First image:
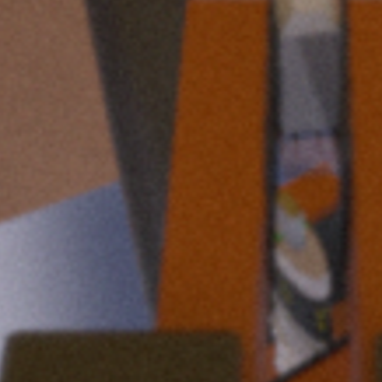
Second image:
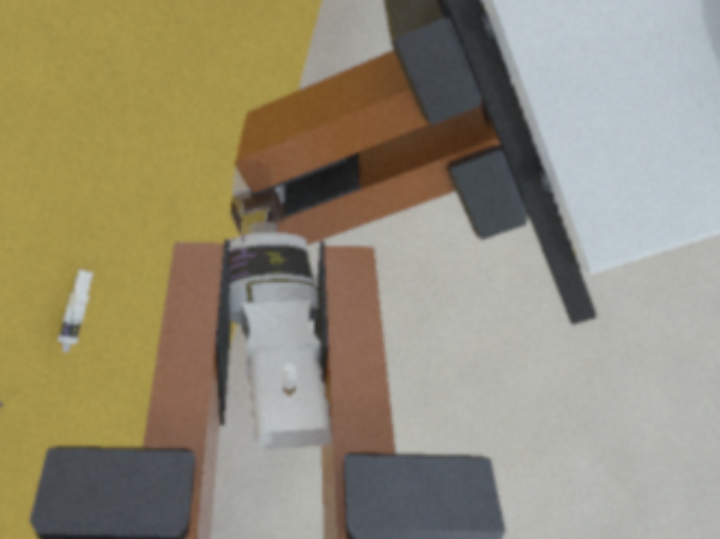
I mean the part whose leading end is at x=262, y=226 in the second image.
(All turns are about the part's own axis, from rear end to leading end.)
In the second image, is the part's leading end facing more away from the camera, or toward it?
away
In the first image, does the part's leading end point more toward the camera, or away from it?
toward
